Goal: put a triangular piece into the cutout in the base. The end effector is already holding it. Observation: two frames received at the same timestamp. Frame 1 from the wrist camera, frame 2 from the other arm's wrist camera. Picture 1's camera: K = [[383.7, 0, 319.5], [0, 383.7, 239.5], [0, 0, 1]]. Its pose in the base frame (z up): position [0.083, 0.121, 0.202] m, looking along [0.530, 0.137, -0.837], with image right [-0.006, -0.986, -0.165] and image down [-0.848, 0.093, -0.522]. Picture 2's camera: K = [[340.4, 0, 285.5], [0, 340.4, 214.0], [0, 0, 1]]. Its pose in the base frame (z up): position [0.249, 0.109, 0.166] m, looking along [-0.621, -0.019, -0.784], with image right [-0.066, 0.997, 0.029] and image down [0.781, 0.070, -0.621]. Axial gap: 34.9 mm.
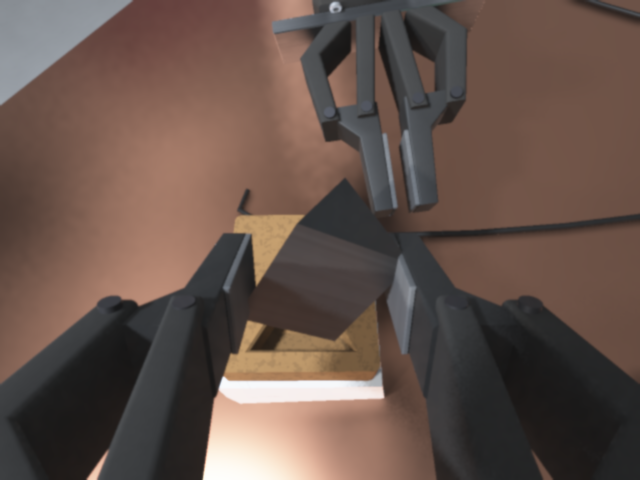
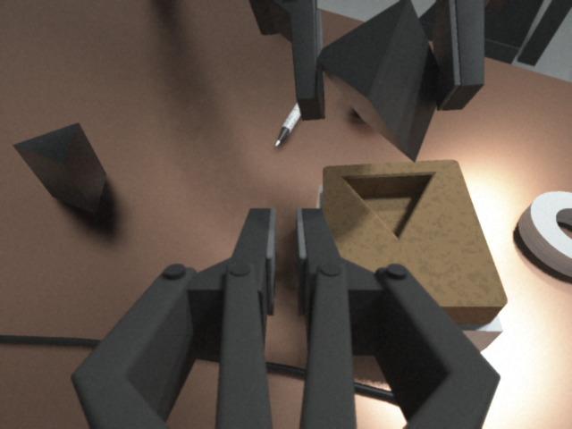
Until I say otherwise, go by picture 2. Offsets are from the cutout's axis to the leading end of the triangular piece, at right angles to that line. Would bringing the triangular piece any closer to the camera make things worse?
No
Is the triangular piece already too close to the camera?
No
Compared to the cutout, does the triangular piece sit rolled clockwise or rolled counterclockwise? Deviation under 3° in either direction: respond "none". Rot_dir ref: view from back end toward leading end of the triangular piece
none
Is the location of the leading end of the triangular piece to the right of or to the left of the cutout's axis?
Right
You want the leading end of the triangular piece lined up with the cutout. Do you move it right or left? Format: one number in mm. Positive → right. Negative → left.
-1.4
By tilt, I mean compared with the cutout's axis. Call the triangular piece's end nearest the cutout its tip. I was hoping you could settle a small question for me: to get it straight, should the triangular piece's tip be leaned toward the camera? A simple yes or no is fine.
Yes
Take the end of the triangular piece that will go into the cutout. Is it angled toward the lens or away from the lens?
Away from the lens
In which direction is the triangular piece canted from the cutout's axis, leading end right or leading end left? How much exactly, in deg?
Right, 24°
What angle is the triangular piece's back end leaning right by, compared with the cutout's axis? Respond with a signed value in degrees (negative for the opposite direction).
-24
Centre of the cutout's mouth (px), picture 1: (301, 320)
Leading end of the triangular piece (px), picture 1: (287, 304)
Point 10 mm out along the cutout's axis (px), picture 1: (300, 311)
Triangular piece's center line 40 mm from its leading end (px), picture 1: (349, 224)
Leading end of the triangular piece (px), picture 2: (405, 121)
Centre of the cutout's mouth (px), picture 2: (390, 193)
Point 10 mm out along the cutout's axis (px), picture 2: (393, 178)
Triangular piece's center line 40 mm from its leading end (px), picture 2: (361, 53)
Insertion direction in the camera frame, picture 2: [0.14, 0.62, 0.77]
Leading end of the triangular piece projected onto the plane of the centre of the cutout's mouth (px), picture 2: (395, 182)
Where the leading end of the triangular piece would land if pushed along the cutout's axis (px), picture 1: (293, 337)
